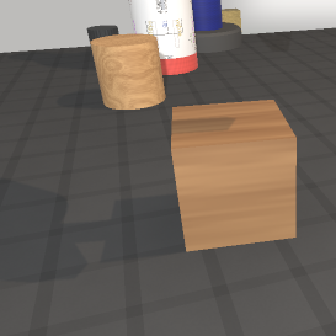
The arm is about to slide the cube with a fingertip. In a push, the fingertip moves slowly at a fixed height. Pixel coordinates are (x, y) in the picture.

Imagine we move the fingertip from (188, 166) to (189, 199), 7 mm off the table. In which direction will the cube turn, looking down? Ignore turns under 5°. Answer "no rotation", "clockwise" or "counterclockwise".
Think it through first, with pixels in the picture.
In the picture, it goes mostly down.
The center of mass is at (232, 170). Projected to the push's height, it's at (235, 202).
The push's line passes left of the center of mass.
Pushing down, left of the center of mass, turns it counterclockwise.
Answer: counterclockwise
